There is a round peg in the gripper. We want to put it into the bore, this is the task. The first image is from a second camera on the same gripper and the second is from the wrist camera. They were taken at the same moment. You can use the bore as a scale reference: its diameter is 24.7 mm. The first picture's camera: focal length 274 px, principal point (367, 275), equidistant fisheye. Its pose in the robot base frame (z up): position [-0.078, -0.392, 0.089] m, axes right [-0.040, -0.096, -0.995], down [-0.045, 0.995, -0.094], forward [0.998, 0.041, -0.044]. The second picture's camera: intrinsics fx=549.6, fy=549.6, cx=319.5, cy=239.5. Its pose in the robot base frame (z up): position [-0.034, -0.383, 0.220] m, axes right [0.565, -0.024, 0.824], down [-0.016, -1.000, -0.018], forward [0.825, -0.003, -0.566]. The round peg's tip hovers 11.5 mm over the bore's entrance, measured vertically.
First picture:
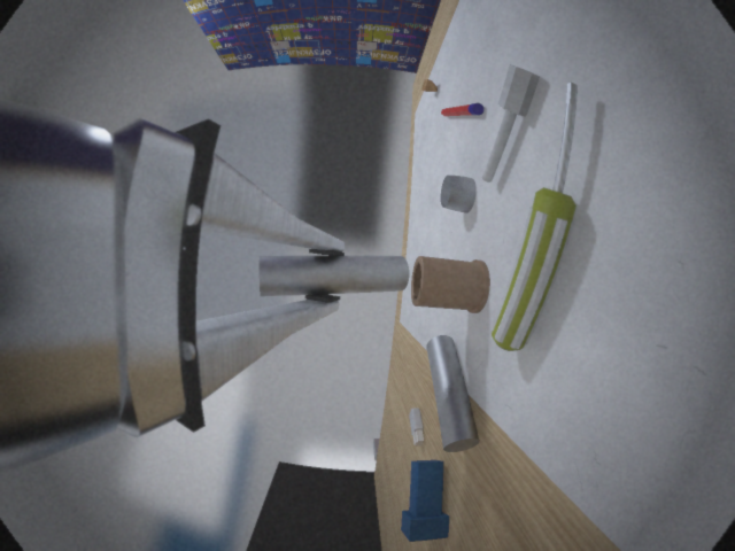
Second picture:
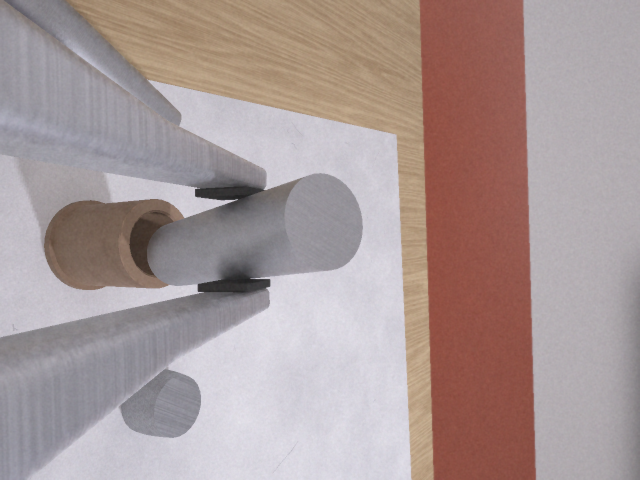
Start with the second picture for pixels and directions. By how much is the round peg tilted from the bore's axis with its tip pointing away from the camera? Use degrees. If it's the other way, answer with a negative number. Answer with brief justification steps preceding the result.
Tip at (178, 254)
50 mm back along its center line: (242, 239)
If it were straight, that would be at (282, 253)
The difference has a component of 32.8 px toward the camera
At about 2.06 px/mm, that's 32.8 / 2.06 = 15.9 mm
Its rear end leans asin(15.9 / 50) = 19° that way, so its tip points away from the camera
So: 19
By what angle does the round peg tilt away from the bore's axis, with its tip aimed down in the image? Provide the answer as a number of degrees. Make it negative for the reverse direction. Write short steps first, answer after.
Tip at (178, 254)
50 mm back along its center line: (242, 239)
If it were straight, that would be at (282, 253)
The difference has a component of 14.1 px up in the image
At about 3.17 px/mm, that's 14.1 / 3.17 = 4.4 mm
Its rear end leans asin(4.4 / 50) = 5° that way, so its tip points down in the image
So: 5
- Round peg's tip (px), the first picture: (400, 273)
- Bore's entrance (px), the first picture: (416, 280)
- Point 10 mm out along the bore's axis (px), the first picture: (402, 279)
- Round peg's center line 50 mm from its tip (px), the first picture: (328, 274)
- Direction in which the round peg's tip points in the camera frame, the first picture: [0.94, -0.02, 0.35]
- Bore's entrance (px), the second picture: (158, 243)
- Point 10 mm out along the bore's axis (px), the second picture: (175, 243)
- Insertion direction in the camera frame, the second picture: [-0.82, 0.02, 0.57]
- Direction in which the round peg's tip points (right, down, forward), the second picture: [-0.60, 0.11, 0.79]
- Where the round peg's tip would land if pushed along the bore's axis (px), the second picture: (158, 254)
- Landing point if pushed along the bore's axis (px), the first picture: (417, 274)
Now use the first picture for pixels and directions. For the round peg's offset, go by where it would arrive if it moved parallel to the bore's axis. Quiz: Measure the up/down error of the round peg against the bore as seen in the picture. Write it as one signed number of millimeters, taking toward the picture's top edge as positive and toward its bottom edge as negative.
+4.1 mm
